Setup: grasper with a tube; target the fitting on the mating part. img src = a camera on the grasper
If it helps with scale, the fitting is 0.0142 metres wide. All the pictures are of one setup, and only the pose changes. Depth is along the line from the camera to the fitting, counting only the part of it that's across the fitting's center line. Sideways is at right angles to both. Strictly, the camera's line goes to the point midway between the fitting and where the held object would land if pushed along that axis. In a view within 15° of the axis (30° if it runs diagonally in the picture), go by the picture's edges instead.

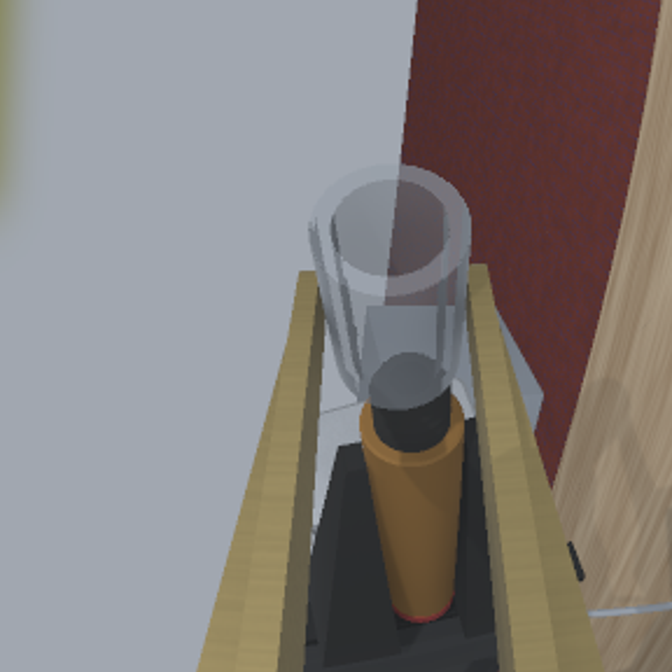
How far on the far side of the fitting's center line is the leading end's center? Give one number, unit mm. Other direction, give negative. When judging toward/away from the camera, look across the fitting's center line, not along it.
-0.5

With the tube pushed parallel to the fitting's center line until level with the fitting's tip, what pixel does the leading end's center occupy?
[399, 381]

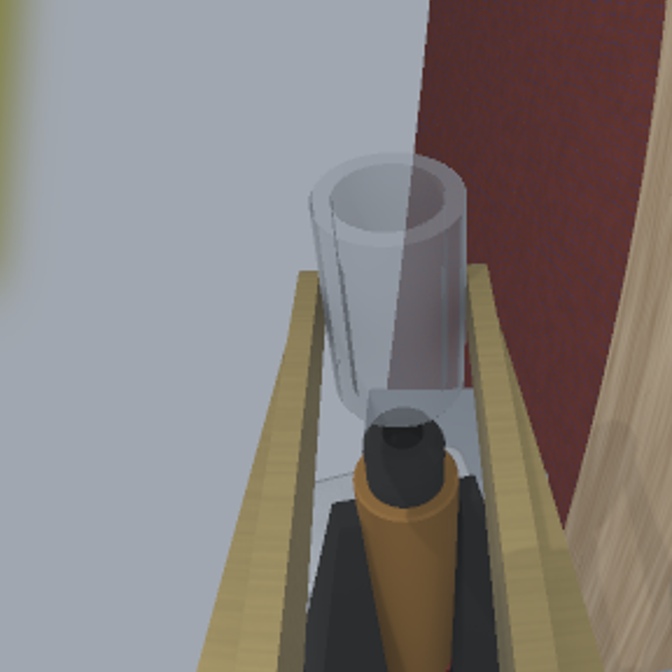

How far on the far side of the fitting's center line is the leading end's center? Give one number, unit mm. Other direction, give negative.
0.0

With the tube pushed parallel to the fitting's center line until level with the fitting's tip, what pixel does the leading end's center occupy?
[403, 432]

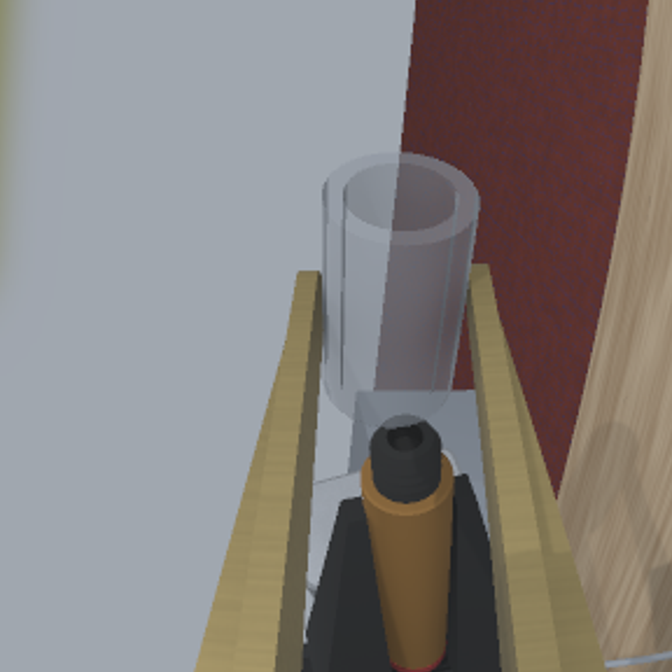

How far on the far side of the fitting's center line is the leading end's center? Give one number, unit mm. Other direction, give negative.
-10.4

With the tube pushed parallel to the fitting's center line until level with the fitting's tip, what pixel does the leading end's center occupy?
[394, 481]

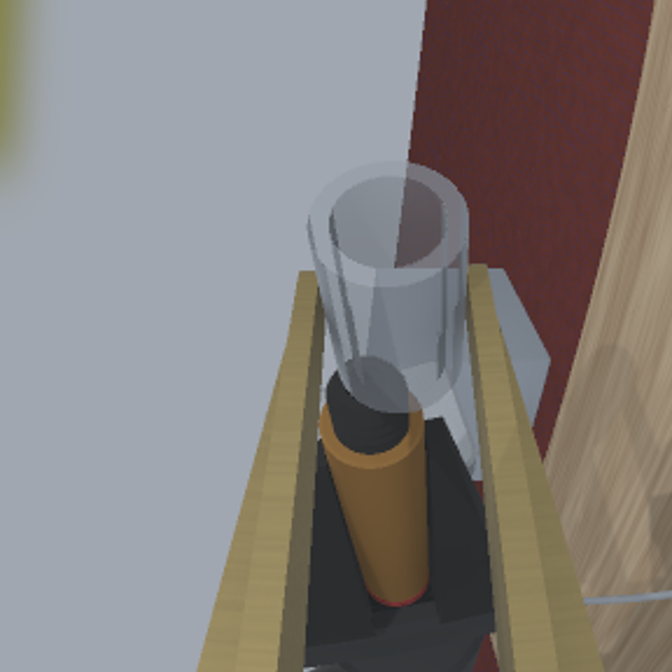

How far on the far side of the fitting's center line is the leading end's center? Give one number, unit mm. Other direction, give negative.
-0.9

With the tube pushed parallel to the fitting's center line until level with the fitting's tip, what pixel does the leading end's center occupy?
[401, 383]

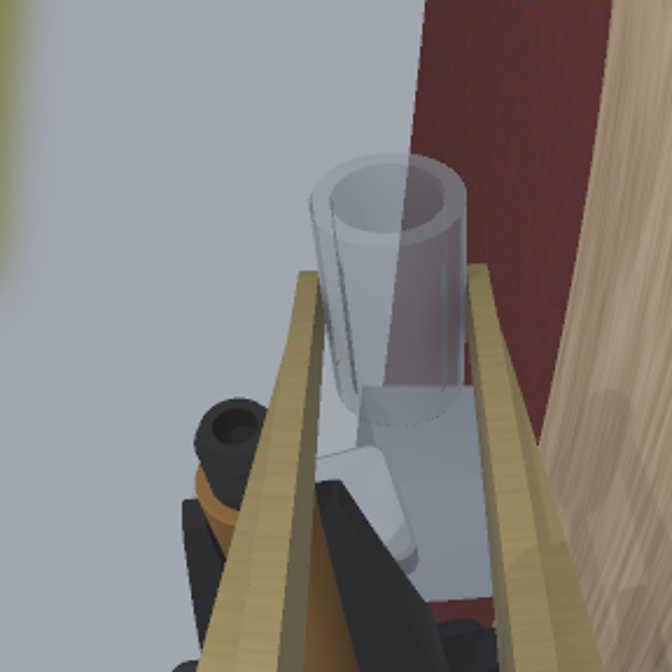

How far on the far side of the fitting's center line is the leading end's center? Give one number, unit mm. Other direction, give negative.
+4.1

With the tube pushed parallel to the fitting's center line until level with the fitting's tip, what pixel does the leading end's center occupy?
[399, 377]

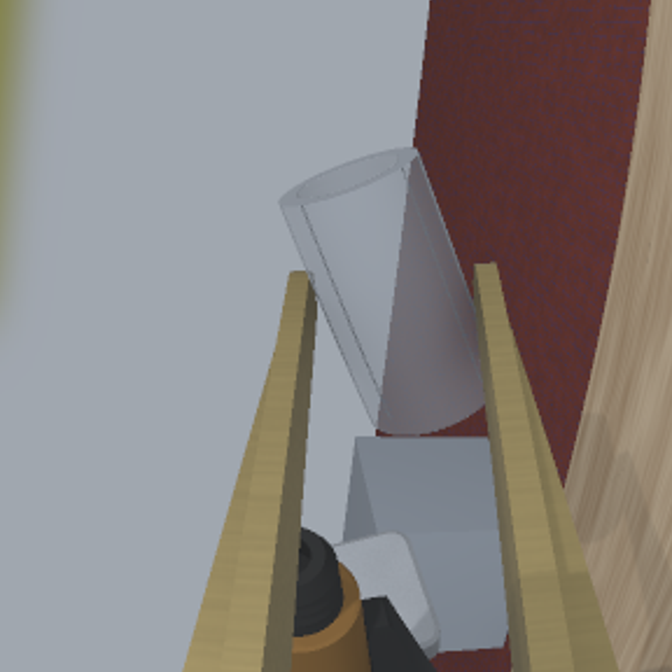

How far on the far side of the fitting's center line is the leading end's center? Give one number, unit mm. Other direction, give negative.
+17.0

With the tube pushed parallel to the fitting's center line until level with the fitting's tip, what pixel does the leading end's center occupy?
[433, 452]

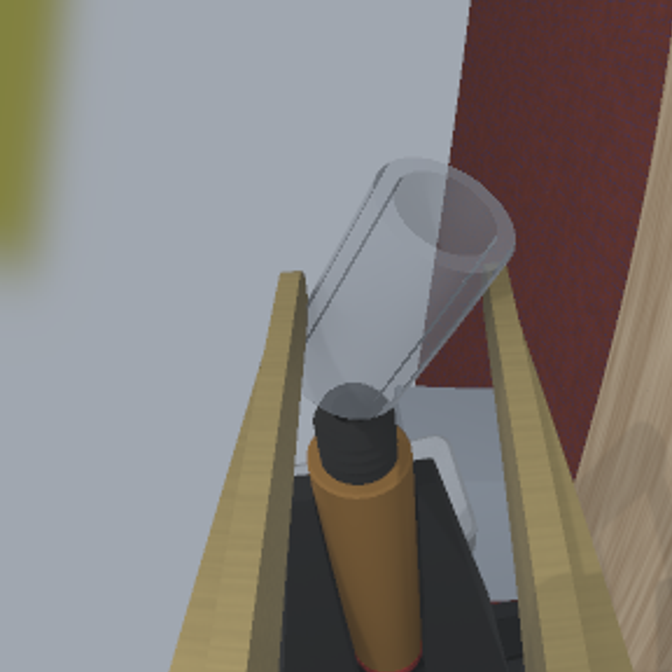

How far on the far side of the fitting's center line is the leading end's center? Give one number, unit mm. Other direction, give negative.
-1.6

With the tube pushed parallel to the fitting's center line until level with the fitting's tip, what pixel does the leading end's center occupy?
[351, 414]

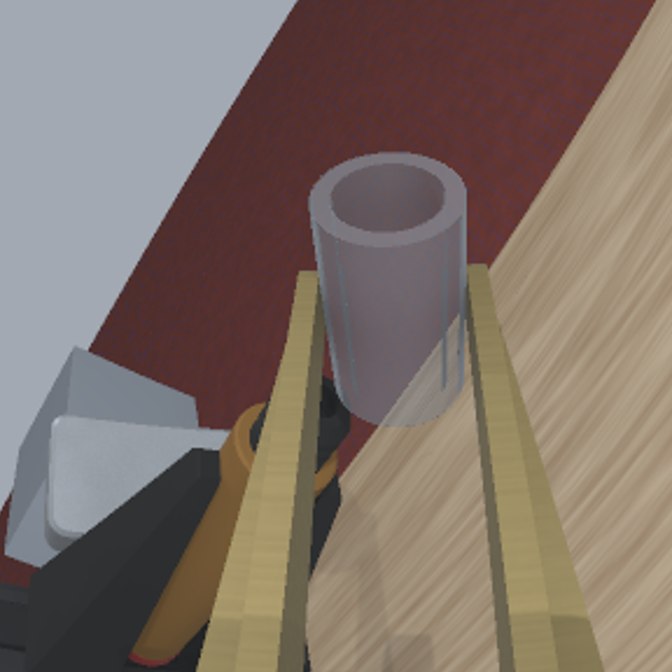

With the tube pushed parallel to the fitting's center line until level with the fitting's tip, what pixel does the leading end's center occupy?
[367, 418]
